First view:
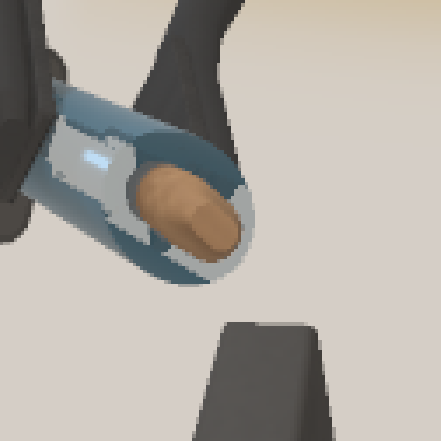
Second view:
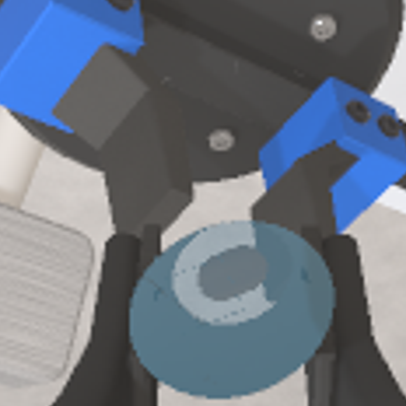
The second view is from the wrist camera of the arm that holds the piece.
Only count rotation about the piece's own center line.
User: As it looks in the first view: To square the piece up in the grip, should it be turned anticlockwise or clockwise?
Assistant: anticlockwise

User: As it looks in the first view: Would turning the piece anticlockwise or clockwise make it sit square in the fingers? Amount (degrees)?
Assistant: anticlockwise, 21.4 deg

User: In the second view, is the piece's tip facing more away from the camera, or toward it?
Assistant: away

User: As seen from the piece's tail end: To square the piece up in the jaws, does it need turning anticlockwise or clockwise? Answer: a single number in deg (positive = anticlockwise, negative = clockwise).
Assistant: -21.4
